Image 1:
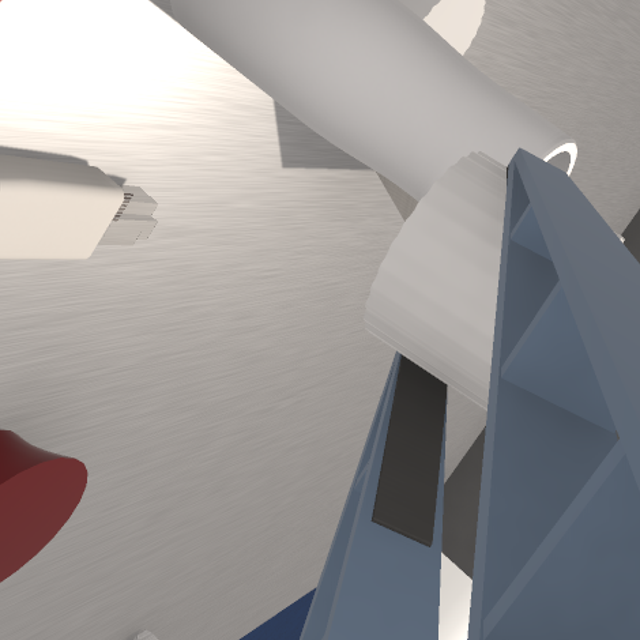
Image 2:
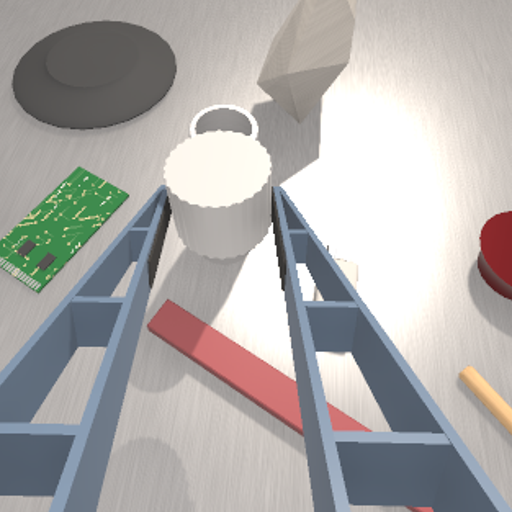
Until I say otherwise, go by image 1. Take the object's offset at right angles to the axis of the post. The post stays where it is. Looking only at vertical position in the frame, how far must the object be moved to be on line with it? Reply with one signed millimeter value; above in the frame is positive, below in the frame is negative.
+16.2 mm

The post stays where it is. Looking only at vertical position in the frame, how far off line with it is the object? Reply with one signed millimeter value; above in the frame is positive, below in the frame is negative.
-16.2 mm

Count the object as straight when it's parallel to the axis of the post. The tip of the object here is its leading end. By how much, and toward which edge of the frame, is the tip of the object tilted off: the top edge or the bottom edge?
5.8° toward the bottom edge

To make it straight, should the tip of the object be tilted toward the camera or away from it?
The tip should be tilted 3.7° away from the camera.

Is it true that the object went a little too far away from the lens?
No

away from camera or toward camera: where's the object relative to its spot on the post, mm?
toward camera, 39.4 mm
